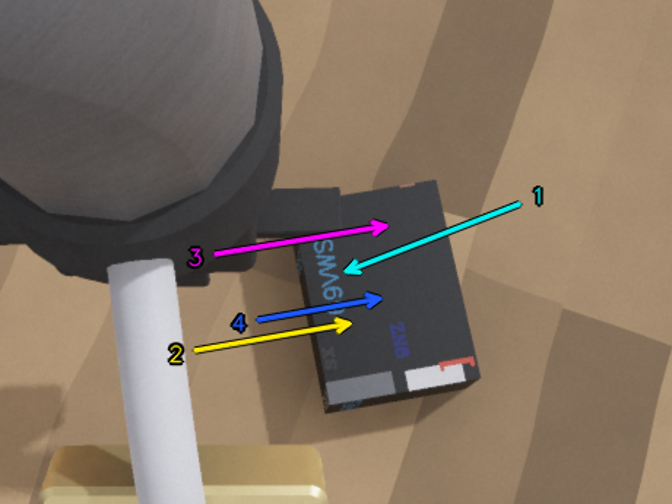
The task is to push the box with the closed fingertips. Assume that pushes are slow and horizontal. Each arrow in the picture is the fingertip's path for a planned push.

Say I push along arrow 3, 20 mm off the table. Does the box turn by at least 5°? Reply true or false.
true
